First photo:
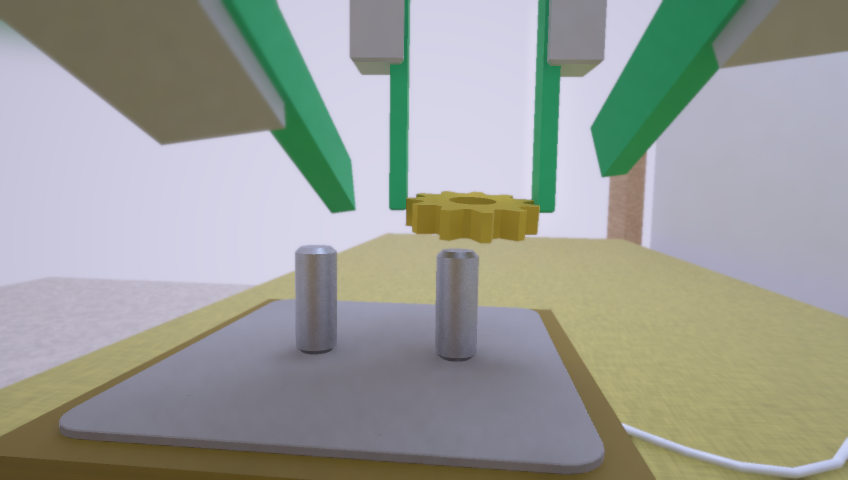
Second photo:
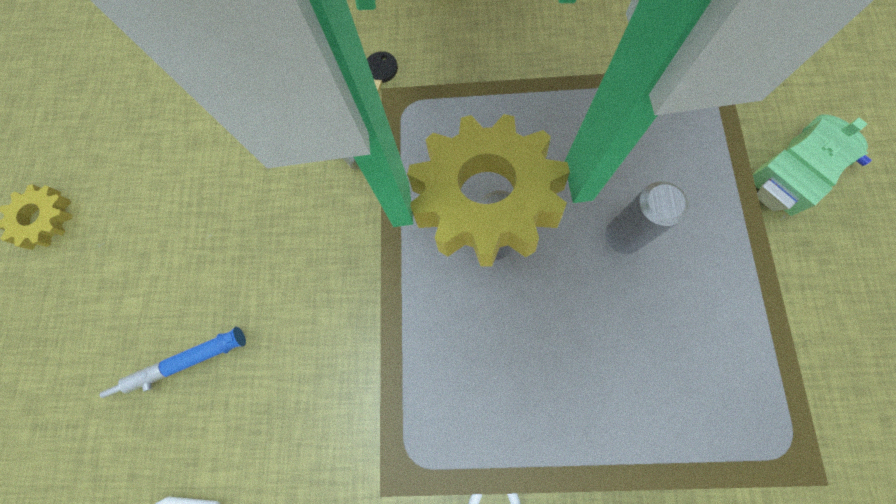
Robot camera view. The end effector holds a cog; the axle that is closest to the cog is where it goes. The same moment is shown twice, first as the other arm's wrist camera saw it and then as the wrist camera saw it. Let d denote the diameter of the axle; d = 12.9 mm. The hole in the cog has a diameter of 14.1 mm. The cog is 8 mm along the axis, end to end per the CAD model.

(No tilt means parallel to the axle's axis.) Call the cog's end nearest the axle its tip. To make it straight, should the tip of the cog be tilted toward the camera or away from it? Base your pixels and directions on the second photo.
The tip should be tilted 7° away from the camera.
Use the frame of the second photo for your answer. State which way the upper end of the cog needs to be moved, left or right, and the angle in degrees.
Right, 3 degrees
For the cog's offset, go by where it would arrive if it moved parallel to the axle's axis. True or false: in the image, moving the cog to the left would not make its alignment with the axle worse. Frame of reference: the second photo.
False
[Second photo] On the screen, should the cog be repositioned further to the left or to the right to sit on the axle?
It should be repositioned further to the right.
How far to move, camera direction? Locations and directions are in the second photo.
0.8 mm toward the camera.
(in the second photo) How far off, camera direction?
0.8 mm too far from the camera.
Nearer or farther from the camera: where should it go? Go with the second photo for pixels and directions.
nearer
